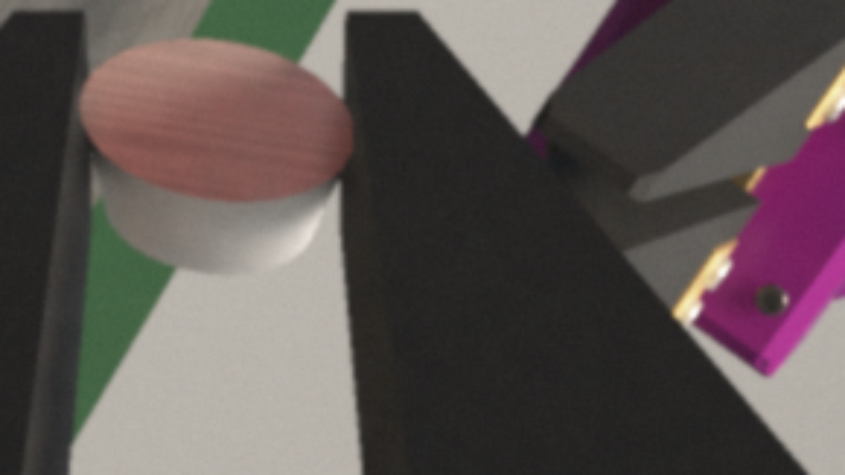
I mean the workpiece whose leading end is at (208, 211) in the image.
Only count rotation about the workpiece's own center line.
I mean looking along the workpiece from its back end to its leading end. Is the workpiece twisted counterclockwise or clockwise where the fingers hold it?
Clockwise
